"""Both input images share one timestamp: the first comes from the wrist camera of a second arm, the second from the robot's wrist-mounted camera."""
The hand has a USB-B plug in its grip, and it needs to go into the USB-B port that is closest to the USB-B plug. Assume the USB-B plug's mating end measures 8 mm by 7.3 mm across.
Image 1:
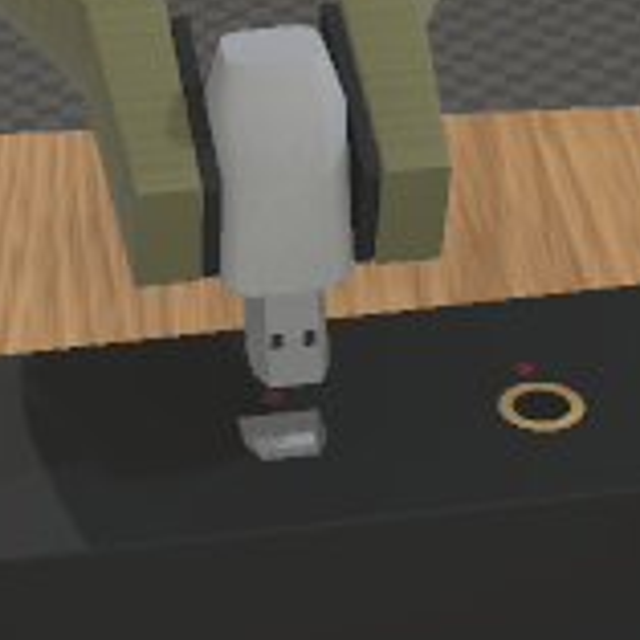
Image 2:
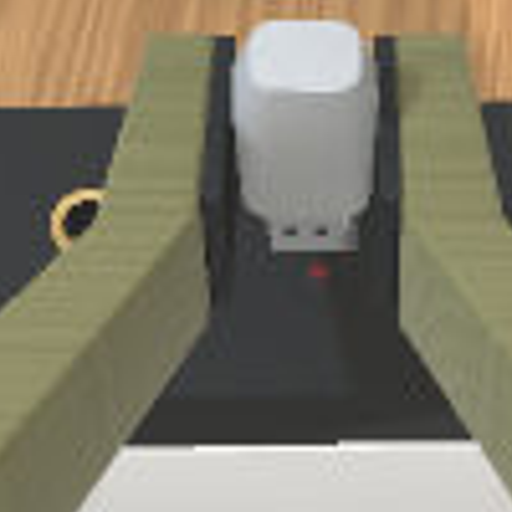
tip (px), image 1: x=290, y=367
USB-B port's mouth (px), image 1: x=285, y=435
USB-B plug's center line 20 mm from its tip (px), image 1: x=280, y=203
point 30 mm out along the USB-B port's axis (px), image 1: x=274, y=187
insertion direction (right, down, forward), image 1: [0.08, 0.93, 0.36]
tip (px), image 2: x=306, y=222
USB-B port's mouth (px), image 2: x=318, y=219
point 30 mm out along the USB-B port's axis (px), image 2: x=315, y=102
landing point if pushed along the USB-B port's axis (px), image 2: x=307, y=243
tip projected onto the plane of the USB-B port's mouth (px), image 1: x=292, y=417
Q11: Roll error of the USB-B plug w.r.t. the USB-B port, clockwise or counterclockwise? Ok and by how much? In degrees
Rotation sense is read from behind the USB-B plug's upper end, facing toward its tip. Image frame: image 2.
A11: 1° clockwise
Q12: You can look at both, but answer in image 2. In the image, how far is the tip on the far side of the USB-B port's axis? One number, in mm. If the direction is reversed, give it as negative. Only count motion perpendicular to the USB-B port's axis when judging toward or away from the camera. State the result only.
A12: -3.0
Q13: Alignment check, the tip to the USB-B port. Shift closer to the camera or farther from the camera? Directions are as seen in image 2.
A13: farther
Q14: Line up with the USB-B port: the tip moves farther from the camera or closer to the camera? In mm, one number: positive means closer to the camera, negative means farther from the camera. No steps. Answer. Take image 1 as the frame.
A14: 3.2
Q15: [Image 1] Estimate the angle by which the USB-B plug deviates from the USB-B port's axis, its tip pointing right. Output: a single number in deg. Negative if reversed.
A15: 1
